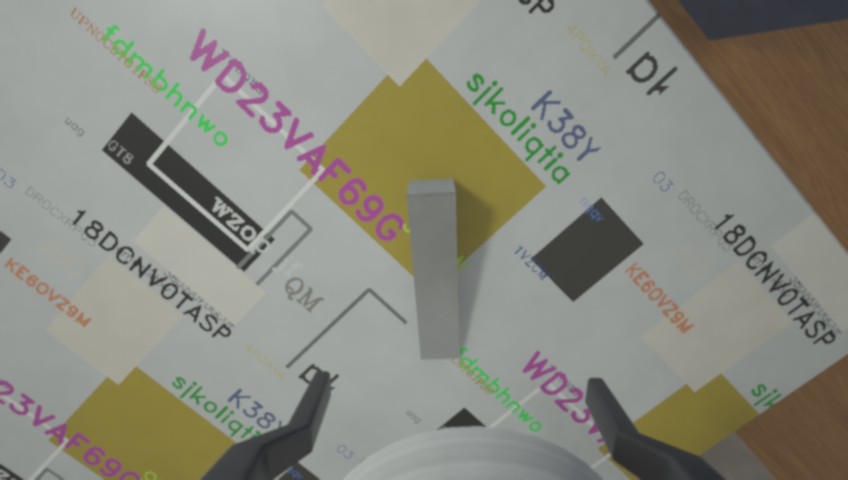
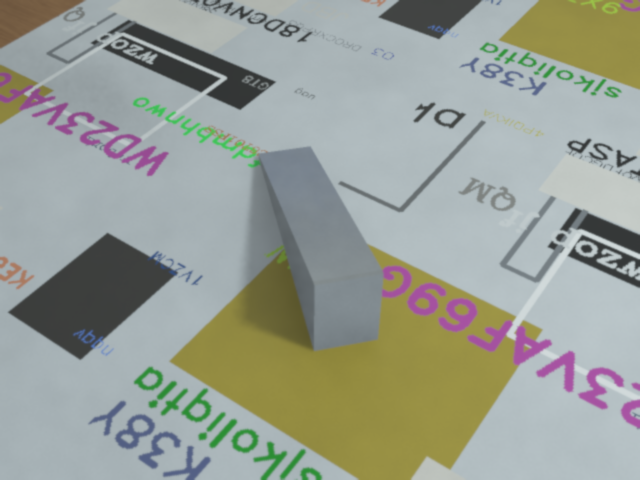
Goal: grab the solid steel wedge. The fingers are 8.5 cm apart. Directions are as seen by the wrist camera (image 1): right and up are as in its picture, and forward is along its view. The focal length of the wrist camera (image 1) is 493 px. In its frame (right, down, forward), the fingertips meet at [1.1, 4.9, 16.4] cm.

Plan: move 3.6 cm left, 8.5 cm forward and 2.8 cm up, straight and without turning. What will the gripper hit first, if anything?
Nothing

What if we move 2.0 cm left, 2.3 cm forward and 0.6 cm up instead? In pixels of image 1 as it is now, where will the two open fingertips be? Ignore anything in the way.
[290, 350] and [514, 355]

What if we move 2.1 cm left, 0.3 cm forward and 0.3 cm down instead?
[269, 392] and [520, 398]

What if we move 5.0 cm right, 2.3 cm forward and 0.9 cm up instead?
[473, 344] and [698, 349]

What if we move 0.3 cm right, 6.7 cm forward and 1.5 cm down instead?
[363, 373] and [545, 378]
